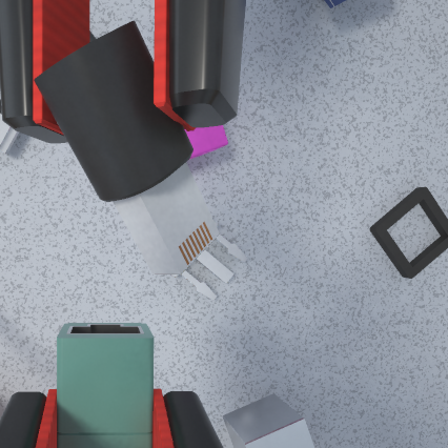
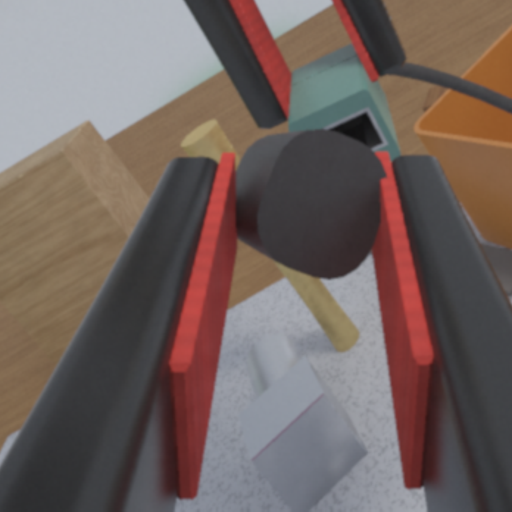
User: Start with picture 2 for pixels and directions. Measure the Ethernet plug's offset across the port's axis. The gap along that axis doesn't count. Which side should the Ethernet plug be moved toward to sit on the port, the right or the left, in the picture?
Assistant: right

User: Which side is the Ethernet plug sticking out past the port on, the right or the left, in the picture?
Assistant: left

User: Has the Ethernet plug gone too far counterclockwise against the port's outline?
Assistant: Yes

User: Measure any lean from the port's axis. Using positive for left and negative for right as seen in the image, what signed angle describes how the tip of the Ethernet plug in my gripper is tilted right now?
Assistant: 17°

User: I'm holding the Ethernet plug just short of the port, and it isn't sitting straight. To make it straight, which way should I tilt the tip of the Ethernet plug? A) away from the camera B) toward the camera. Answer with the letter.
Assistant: B

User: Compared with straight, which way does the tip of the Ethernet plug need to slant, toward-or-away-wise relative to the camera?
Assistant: Toward the camera
